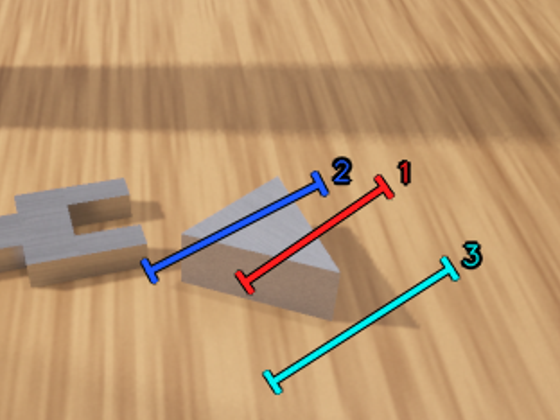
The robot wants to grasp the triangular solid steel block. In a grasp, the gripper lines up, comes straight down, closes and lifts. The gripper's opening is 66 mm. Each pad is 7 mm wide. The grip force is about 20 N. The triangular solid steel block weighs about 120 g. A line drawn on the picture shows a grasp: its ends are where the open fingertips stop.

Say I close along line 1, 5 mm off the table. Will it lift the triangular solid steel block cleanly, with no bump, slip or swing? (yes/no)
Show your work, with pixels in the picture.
Open fingertips: [244, 282] and [384, 187]
Way in: a finger hits the triangular solid steel block at [239, 248].
Answer: no
